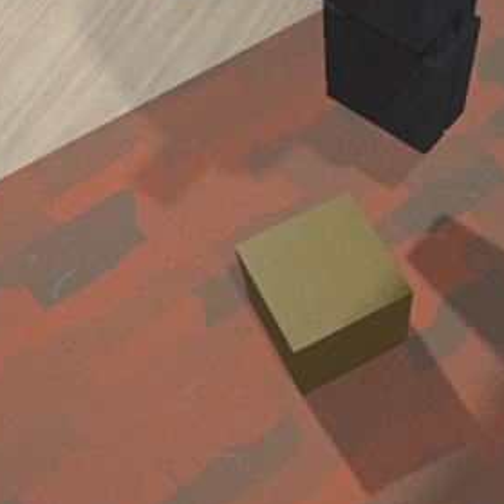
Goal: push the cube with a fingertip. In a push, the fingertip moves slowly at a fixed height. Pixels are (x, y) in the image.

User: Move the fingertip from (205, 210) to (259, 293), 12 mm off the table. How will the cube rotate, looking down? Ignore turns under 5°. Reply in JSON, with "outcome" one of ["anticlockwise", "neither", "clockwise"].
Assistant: {"outcome": "anticlockwise"}

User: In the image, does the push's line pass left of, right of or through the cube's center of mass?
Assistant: Left of it

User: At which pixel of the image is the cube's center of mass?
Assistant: (324, 296)

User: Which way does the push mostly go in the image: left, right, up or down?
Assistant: down
